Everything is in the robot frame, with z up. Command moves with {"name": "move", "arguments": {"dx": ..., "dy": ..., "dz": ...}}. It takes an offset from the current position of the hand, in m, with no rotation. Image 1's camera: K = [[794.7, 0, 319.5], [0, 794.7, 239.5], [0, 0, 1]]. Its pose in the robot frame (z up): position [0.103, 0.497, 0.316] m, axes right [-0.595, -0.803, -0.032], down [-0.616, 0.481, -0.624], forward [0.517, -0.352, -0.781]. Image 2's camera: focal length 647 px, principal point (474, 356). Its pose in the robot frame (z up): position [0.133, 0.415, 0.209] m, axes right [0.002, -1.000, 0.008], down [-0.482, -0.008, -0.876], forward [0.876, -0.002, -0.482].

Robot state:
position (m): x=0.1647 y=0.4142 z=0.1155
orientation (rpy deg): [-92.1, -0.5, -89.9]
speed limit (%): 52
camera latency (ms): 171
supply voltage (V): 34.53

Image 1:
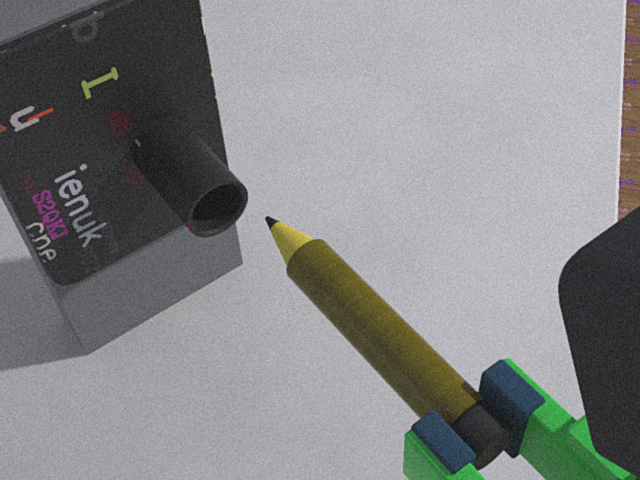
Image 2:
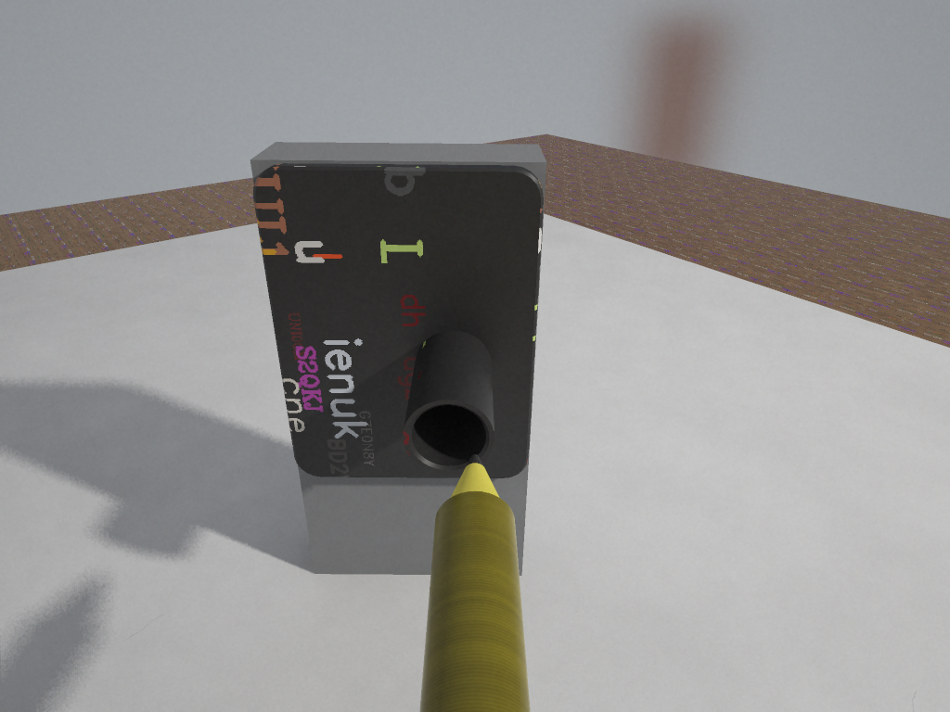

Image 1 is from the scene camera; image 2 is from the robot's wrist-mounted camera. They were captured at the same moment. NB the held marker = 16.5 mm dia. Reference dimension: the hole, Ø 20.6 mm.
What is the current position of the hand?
x=0.1647 y=0.4142 z=0.1155

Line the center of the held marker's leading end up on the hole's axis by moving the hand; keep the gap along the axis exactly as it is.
{"name": "move", "arguments": {"dx": 0.0000, "dy": 0.0072, "dz": -0.0105}}
